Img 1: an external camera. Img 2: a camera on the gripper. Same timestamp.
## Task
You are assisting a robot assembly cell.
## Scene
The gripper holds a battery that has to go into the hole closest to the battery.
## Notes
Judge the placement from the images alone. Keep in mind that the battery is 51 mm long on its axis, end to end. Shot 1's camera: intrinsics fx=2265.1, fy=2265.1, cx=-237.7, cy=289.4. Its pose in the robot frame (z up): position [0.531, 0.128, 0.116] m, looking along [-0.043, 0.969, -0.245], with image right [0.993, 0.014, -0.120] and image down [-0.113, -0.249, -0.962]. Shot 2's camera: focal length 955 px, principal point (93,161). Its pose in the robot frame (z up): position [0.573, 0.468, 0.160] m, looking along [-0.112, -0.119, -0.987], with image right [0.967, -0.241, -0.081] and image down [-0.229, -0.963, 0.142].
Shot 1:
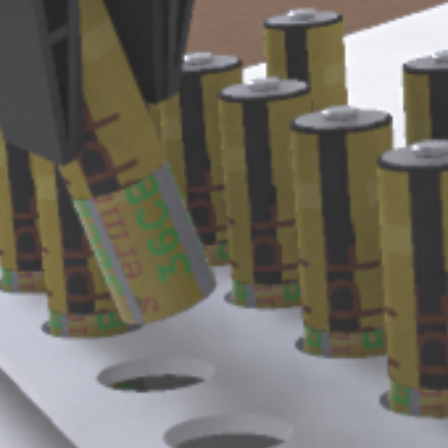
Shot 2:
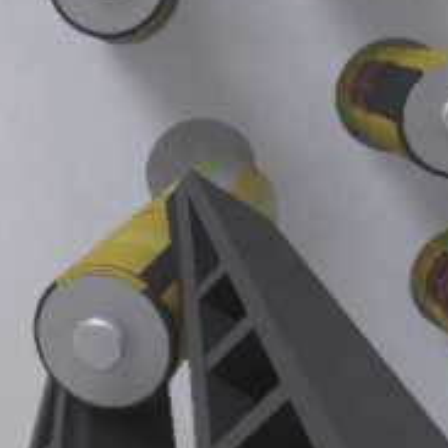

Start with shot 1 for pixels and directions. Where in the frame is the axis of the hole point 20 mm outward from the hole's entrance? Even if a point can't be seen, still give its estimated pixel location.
(144,240)
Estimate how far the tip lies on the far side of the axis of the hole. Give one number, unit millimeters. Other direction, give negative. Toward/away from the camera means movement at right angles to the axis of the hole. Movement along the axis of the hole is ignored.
-3.0
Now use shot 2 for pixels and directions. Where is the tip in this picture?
(227,205)
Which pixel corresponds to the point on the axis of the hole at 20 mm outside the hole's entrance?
(206,197)
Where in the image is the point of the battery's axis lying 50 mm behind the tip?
(102,341)
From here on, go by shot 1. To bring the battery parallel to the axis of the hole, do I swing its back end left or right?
Right
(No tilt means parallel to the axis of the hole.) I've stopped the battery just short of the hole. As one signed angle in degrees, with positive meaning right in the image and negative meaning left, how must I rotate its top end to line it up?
17°
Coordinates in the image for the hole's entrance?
(155,373)
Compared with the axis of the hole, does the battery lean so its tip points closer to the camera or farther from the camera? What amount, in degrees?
Farther, 3°
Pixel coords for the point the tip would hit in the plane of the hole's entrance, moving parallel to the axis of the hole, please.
(176,378)
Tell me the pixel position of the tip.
(170,302)
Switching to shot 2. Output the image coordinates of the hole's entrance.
(201,174)
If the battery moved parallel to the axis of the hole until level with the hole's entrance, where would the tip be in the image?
(223,191)
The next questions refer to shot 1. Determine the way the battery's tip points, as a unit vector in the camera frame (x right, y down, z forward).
[0.41, 0.89, 0.23]
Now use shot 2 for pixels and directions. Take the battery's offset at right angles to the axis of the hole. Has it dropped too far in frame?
Yes
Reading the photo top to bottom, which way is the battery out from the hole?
Toward the bottom
